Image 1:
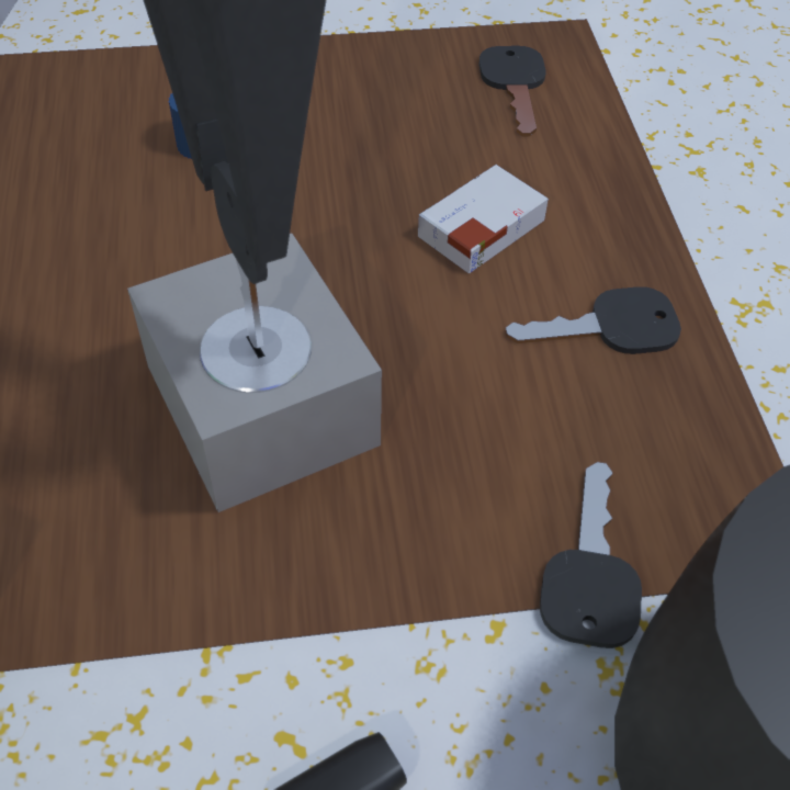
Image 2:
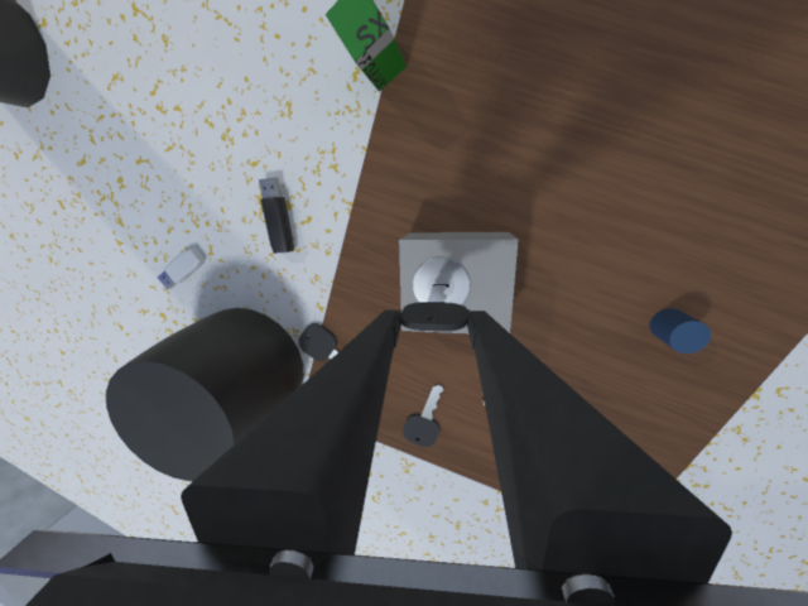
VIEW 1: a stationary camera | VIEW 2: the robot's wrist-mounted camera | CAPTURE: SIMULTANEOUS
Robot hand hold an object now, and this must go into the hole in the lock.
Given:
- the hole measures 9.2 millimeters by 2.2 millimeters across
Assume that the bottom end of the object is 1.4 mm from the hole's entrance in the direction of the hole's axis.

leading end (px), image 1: (255, 342)
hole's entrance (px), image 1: (255, 346)
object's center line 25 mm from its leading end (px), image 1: (246, 280)
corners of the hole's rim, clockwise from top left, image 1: (245, 336), (252, 334), (265, 356), (258, 358)
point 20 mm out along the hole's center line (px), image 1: (248, 297)
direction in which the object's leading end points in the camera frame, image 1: [-0.02, 0.62, 0.78]
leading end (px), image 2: (440, 286)
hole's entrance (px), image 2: (440, 285)
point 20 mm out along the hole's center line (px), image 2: (438, 296)
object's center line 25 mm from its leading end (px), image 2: (437, 300)
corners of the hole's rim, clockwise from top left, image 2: (432, 283), (449, 284), (449, 287), (432, 287)
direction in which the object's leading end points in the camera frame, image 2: [0.17, -0.32, 0.93]
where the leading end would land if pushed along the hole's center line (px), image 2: (440, 286)
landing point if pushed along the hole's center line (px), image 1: (255, 346)

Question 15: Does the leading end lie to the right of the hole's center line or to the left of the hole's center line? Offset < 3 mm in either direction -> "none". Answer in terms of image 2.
none
